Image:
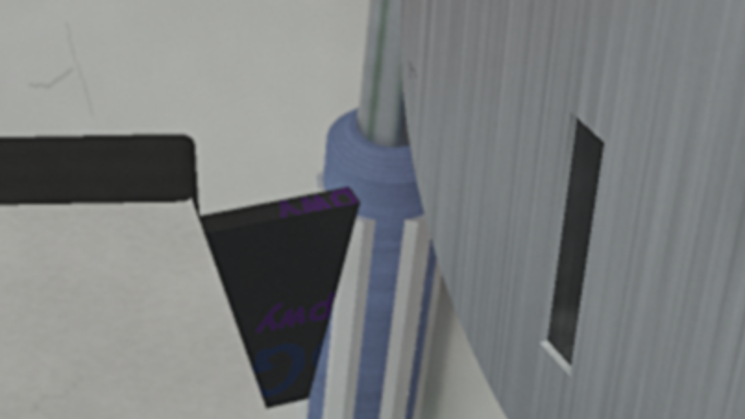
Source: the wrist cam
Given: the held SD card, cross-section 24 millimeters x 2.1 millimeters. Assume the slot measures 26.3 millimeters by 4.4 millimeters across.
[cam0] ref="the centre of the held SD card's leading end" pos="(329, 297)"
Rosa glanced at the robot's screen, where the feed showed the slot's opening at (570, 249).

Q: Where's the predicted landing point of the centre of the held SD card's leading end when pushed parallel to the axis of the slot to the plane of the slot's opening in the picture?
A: (574, 220)
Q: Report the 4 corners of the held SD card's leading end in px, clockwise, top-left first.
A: (350, 185), (362, 201), (310, 398), (300, 382)
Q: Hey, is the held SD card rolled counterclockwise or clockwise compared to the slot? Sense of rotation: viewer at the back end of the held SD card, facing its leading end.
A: Clockwise
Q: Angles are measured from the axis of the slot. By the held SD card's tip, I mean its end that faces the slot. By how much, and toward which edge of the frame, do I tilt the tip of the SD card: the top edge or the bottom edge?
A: 4.8° toward the top edge
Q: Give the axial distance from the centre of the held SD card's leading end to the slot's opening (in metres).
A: 0.024
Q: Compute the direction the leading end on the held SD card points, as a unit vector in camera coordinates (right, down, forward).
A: [0.94, -0.20, 0.29]
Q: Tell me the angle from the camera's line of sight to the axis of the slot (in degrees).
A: 61.7
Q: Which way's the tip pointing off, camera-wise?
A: Away from the camera.
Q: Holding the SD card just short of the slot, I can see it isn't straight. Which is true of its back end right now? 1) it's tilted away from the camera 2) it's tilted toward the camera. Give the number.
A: 2
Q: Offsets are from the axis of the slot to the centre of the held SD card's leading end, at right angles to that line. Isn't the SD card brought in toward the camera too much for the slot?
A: Yes
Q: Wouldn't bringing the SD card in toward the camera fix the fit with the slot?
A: No
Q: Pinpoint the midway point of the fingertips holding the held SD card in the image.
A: (93, 321)
